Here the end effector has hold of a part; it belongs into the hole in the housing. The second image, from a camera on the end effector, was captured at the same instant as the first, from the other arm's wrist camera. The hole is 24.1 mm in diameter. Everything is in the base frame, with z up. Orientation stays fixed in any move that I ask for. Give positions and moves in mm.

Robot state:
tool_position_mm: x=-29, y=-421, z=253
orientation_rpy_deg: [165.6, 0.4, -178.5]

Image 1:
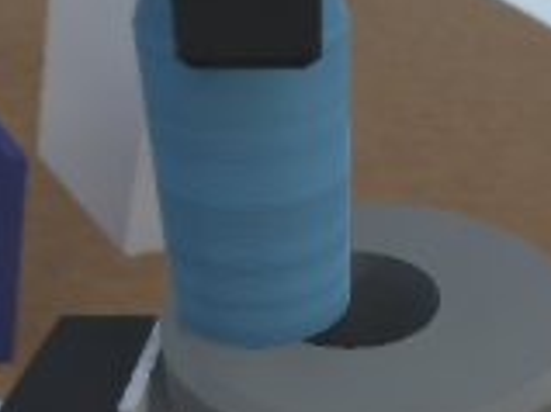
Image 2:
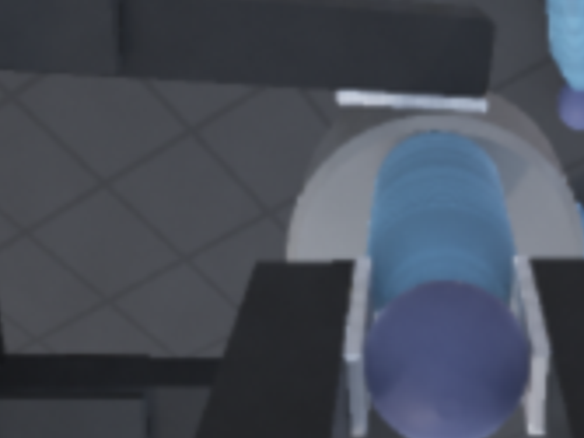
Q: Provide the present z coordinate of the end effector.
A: 253 mm

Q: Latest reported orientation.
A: [165.6, 0.4, -178.5]
